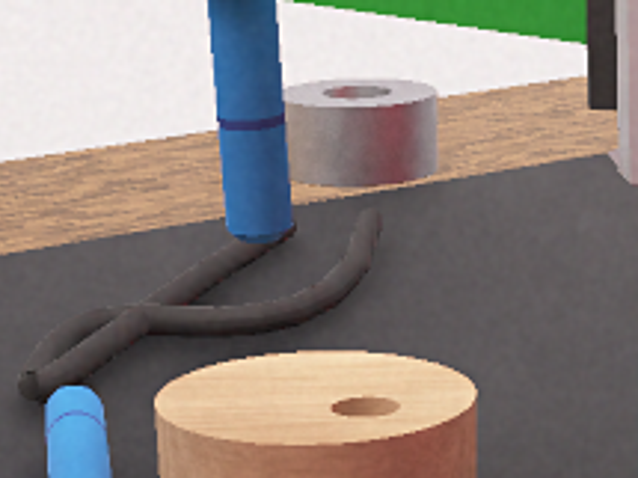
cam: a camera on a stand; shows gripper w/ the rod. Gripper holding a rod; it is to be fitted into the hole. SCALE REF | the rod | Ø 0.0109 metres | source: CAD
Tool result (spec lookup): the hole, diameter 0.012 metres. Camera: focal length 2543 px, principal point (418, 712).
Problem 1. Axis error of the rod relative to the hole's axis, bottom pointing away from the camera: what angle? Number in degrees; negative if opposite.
2.2
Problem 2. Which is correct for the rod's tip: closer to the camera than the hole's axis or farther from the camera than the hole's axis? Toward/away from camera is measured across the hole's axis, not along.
Closer
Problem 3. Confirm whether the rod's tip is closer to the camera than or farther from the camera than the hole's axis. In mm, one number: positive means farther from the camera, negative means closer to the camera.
-4.0
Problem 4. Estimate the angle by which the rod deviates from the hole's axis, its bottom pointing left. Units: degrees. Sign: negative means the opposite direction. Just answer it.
-1.8
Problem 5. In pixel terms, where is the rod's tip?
(260, 237)
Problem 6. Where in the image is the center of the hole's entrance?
(365, 407)
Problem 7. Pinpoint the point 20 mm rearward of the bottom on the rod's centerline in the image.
(250, 115)
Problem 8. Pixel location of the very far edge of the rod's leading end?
(260, 231)
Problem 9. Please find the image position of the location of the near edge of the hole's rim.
(366, 417)
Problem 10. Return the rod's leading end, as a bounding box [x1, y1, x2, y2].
[239, 231, 282, 243]
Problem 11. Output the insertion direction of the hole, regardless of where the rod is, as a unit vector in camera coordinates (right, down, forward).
[0.02, 0.91, 0.40]
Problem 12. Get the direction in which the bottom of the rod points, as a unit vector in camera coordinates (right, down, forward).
[0.05, 0.90, 0.44]
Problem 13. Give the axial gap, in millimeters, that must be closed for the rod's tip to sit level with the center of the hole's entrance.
30.7 mm
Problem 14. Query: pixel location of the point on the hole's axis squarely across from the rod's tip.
(359, 228)
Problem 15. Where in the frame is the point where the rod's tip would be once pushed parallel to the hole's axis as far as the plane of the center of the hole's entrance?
(269, 417)
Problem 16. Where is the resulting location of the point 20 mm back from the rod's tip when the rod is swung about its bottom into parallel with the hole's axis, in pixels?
(254, 114)
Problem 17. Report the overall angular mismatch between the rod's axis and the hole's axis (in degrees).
2.9
